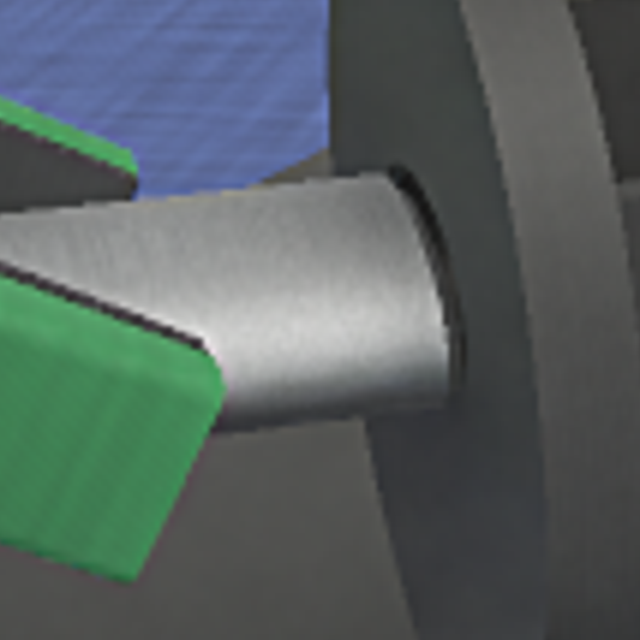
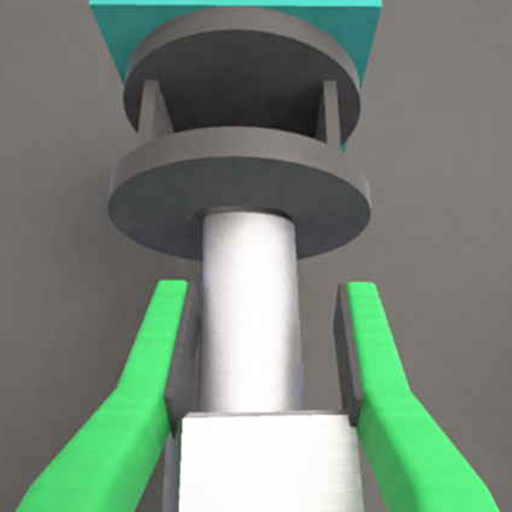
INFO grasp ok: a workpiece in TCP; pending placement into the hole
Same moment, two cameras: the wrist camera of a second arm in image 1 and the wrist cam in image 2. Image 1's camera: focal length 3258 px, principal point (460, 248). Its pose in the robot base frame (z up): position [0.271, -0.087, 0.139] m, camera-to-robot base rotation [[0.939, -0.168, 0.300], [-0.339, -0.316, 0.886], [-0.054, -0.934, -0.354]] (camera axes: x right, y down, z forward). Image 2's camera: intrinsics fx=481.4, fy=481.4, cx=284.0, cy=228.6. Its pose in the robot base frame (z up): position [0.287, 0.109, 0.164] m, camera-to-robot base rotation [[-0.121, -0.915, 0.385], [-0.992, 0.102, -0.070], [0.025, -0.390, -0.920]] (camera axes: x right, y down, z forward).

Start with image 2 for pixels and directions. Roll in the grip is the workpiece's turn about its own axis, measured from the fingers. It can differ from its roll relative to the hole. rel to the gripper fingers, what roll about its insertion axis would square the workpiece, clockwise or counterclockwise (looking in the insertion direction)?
counterclockwise
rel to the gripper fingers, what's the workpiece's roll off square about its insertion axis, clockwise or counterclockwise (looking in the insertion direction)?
clockwise
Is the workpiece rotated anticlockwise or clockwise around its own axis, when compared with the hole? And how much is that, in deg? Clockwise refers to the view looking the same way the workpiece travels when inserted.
clockwise, 16°
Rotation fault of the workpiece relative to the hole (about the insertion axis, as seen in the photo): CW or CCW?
CW
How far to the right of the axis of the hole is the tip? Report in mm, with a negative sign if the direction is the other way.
2.3
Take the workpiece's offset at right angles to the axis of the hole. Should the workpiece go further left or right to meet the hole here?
left
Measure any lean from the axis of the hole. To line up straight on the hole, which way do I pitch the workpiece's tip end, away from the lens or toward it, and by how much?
Toward the lens, 2°
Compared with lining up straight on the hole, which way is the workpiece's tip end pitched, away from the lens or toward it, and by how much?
Away from the lens, 2°
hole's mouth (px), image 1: (421, 275)
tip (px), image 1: (423, 286)
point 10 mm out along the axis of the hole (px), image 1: (278, 295)
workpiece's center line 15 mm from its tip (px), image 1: (205, 311)
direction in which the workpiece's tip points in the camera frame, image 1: [0.96, -0.11, 0.24]
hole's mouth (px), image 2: (240, 218)
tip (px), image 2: (249, 219)
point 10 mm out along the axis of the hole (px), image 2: (239, 257)
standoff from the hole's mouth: 0.4 mm
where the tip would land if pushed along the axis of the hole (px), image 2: (249, 218)
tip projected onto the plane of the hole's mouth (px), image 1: (429, 285)
